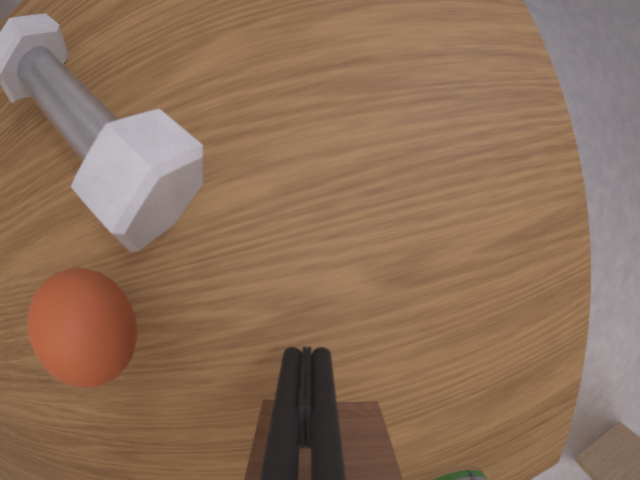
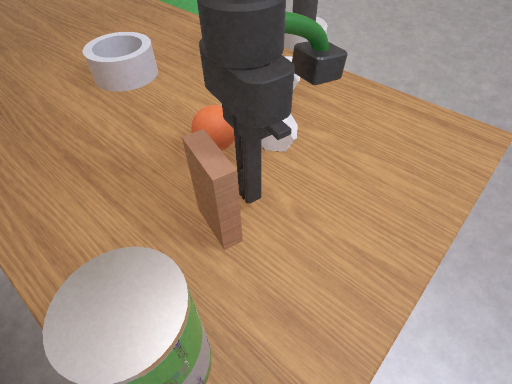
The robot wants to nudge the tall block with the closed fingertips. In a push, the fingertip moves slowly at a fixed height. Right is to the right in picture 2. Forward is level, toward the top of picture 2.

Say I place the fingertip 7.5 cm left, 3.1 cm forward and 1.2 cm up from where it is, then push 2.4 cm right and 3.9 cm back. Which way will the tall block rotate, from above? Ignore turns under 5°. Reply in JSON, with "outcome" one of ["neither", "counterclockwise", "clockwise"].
{"outcome": "neither"}
